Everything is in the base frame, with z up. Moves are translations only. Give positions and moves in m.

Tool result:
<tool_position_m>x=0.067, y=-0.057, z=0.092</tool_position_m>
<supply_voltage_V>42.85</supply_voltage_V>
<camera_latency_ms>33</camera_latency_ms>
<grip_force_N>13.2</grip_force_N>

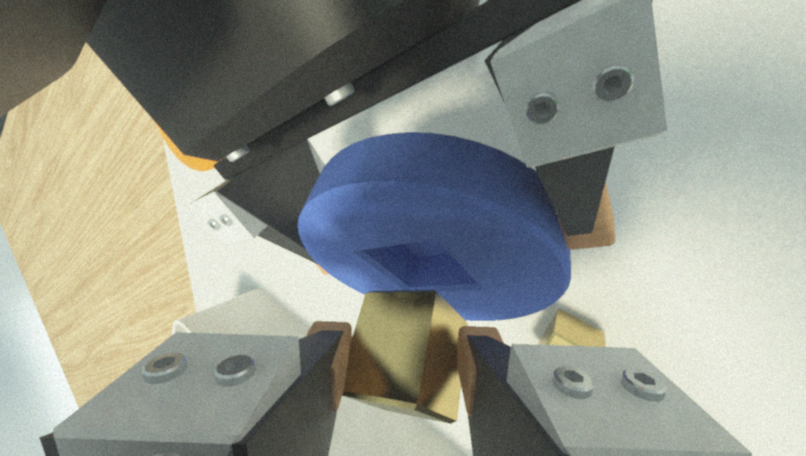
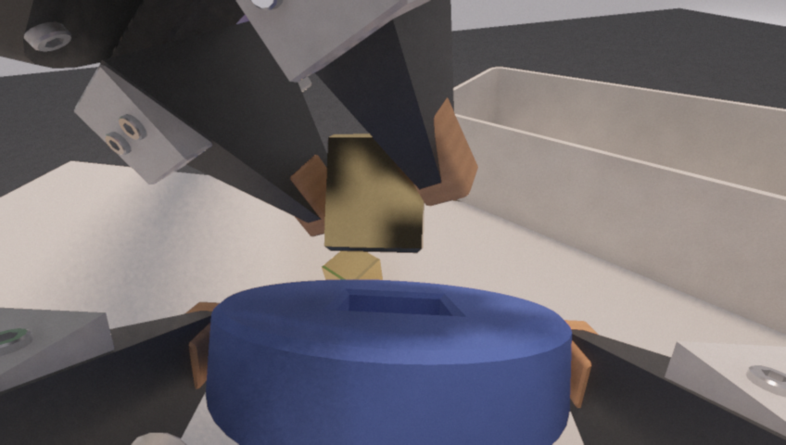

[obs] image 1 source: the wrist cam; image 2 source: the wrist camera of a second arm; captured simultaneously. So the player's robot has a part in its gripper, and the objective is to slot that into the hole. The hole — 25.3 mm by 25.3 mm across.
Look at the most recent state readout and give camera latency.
33 ms
